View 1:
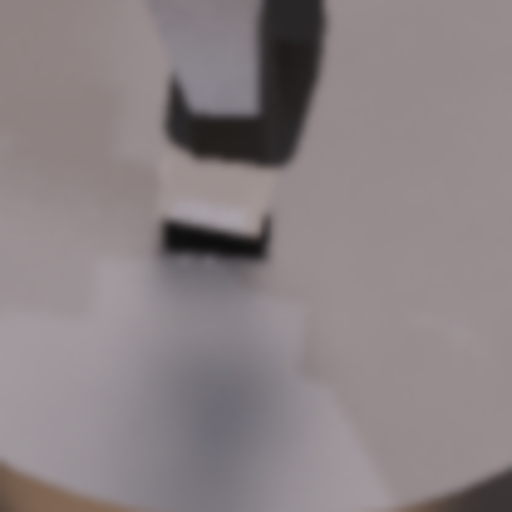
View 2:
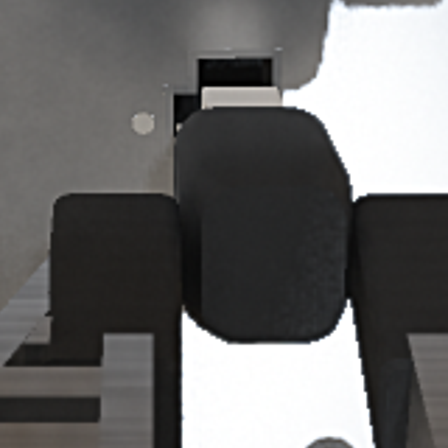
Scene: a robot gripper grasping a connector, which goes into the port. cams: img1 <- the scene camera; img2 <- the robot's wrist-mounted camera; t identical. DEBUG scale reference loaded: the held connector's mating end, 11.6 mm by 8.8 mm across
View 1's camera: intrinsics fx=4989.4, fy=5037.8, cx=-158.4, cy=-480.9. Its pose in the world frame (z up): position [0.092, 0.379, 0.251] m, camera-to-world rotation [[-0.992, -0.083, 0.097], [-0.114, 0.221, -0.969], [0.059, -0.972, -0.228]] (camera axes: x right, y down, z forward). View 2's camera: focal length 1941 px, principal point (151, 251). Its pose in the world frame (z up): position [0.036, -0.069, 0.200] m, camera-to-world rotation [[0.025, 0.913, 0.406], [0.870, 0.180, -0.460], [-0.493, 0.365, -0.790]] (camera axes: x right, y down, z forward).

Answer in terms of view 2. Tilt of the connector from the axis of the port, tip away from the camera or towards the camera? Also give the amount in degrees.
away, 7 degrees

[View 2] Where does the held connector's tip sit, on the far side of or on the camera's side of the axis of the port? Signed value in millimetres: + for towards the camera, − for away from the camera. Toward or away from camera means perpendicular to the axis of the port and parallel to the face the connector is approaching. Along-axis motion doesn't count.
-1.1

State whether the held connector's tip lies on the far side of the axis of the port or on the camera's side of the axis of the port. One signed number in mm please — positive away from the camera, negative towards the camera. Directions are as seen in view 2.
1.1
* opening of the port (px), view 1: (216, 232)
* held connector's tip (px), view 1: (208, 202)
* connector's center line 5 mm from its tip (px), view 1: (216, 175)
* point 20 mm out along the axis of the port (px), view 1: (224, 115)
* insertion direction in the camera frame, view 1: [0.01, 0.73, 0.69]
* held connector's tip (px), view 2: (238, 150)
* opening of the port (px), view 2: (235, 119)
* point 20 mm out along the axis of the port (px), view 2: (248, 202)
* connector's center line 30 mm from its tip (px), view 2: (266, 244)
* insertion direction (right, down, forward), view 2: [-0.01, -0.41, 0.91]
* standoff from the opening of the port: 5.0 mm
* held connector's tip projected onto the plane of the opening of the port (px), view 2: (235, 130)
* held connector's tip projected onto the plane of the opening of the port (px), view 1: (206, 231)
